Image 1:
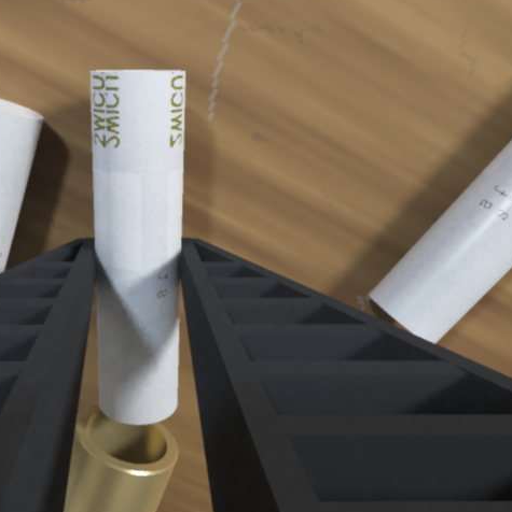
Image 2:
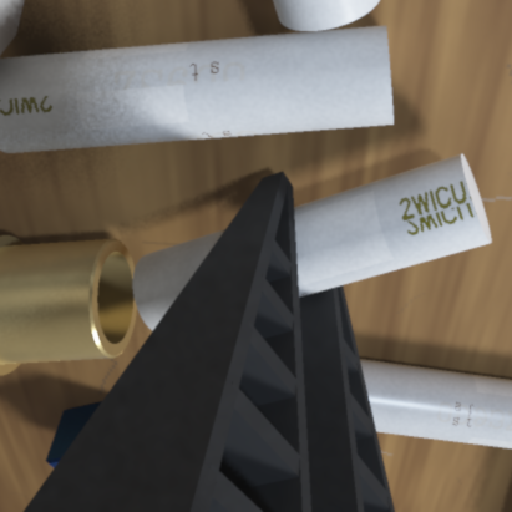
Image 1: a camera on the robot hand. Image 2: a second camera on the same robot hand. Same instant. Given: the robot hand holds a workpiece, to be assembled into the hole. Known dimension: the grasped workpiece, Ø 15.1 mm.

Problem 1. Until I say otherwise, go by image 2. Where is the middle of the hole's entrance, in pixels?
[116, 297]

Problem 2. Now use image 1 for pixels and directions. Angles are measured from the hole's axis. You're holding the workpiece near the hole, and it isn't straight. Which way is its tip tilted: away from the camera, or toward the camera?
away

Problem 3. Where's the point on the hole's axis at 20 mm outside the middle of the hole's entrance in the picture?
[159, 349]

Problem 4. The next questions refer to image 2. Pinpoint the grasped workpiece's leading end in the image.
[158, 293]

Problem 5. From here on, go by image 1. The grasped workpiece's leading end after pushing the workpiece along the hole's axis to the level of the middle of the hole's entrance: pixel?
[126, 435]

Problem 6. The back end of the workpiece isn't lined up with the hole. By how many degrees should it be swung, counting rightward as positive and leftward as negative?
+17.3°

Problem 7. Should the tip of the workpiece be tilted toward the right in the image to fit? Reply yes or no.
no

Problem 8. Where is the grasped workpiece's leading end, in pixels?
[138, 402]

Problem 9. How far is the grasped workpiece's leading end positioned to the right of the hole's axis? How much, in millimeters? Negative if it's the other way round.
0

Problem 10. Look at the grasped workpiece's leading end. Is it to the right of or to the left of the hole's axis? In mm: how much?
0 mm

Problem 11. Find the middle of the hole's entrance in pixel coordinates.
[127, 435]

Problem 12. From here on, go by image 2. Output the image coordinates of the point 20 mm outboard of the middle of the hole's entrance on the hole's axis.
[222, 290]

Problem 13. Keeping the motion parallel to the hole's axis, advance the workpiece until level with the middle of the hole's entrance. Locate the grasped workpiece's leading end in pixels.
[116, 296]

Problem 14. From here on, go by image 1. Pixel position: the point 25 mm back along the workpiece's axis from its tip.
[138, 281]
